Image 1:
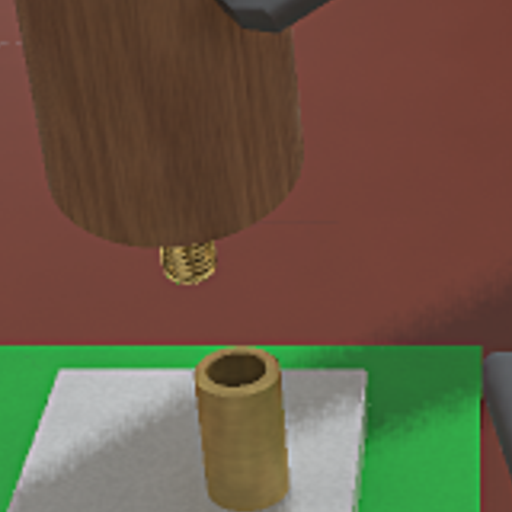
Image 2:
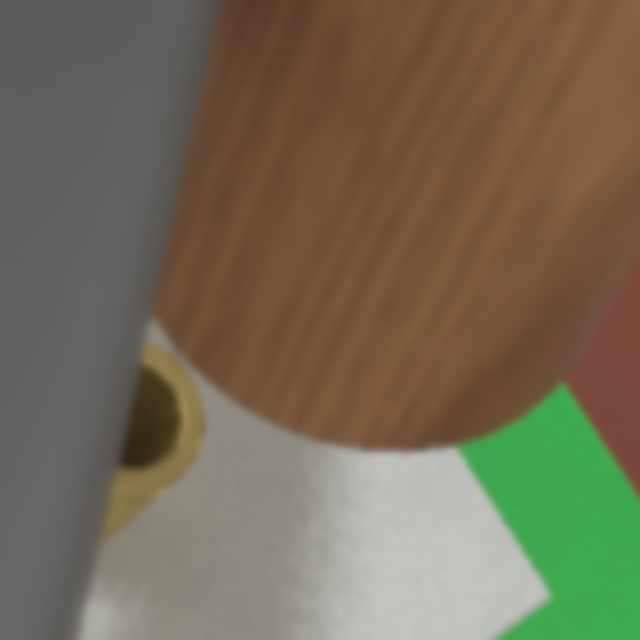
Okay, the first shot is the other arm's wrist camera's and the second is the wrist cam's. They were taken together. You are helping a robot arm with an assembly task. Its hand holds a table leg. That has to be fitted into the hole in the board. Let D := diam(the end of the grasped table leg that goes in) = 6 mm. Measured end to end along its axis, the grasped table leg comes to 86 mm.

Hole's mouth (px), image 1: (236, 368)
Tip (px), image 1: (190, 266)
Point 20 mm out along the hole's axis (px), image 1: (220, 210)
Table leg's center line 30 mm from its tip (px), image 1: (158, 43)
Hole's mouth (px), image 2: (131, 413)
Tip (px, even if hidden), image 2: (297, 370)
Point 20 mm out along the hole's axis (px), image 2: (259, 294)
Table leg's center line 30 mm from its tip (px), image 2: (441, 69)
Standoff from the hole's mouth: 10.8 mm
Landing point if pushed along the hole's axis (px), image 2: (227, 430)
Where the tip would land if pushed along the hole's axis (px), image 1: (199, 348)

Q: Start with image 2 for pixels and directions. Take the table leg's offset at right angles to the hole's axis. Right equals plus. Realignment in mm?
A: -6.1 mm

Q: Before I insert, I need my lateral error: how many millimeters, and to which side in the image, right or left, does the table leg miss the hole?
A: 6.1 mm, right

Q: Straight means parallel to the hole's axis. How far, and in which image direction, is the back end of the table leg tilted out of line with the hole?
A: 9° to the left

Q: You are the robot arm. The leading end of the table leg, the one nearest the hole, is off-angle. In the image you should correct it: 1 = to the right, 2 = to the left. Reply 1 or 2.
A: 2

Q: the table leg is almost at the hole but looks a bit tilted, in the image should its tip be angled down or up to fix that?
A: its tip should be angled up.

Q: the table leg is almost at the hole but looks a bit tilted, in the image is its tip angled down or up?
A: its tip is angled down.

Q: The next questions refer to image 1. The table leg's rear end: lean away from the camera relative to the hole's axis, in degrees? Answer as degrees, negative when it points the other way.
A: -13

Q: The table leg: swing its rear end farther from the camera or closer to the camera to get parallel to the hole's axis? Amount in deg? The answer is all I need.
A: Farther, 13°
